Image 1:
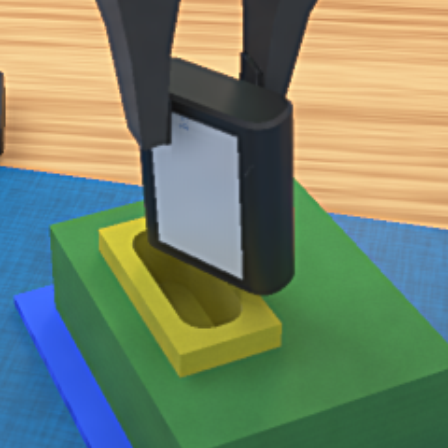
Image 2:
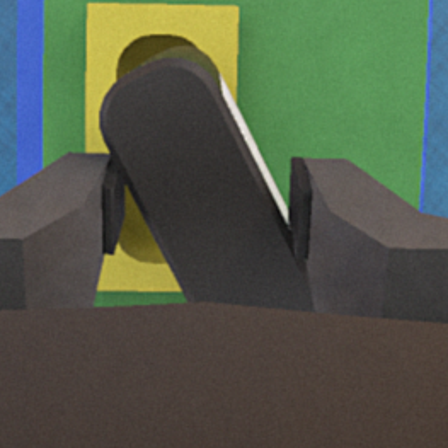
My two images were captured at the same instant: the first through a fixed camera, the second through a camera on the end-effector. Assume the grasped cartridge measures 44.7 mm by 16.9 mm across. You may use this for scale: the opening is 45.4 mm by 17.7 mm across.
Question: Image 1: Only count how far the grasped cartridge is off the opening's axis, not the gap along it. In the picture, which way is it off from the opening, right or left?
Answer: right

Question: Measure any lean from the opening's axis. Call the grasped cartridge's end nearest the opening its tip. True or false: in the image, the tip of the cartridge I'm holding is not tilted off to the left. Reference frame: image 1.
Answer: True

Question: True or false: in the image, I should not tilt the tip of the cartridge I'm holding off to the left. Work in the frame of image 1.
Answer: False

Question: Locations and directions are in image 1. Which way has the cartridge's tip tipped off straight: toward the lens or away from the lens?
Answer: Away from the lens, by 1.8°.

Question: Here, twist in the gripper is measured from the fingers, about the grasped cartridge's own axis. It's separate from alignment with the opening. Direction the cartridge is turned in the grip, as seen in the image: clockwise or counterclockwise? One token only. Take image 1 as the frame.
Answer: counterclockwise

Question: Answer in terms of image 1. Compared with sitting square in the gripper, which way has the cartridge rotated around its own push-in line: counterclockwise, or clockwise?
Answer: It has rotated counterclockwise, by 28.0 degrees.

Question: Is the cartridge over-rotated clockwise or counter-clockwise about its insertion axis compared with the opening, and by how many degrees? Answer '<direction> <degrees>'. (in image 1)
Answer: counter-clockwise 28.0

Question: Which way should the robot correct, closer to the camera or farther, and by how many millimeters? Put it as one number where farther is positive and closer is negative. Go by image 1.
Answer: -3.8 mm

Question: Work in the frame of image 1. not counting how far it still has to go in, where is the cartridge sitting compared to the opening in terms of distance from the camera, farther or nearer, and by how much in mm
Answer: farther, 3.8 mm
